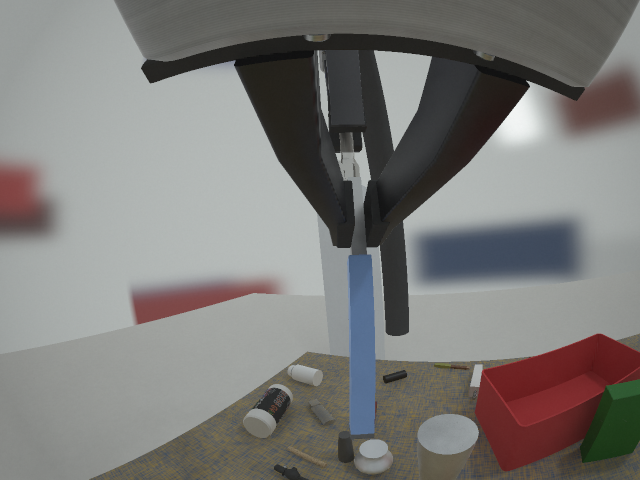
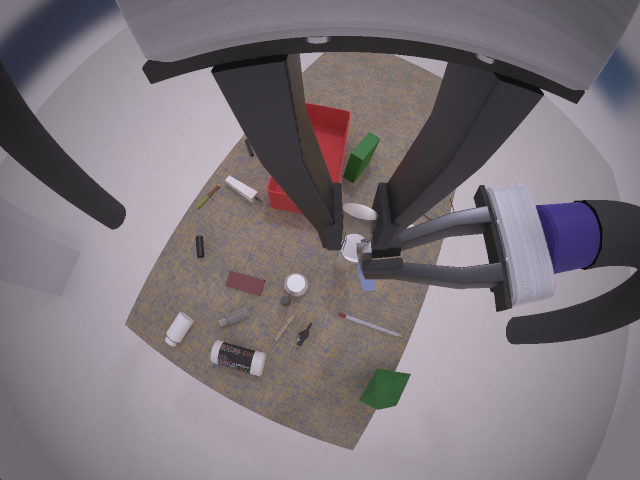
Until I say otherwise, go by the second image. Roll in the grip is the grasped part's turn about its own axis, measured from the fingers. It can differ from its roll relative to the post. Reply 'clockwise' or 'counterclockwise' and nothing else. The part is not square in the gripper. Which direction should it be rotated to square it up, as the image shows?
counterclockwise
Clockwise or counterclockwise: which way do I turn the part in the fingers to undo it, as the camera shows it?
counterclockwise
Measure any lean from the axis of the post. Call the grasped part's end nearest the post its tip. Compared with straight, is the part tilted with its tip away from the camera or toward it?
It's tilted with its tip away from the camera.
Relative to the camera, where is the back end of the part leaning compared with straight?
Toward the camera
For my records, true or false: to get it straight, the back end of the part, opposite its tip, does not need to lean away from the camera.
False
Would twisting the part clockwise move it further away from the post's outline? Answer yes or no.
Yes
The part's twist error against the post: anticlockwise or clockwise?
The twist error is clockwise.
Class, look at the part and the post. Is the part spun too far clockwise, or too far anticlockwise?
clockwise
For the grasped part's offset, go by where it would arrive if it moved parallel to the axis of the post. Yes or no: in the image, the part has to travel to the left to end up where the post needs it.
No
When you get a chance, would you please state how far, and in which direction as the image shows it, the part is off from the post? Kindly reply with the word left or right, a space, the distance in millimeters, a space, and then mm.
left 8.9 mm
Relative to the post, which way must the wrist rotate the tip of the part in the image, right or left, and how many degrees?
Right, 9 degrees
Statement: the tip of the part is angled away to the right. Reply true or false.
false
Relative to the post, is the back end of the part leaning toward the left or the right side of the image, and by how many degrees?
Toward the right side, 9 degrees
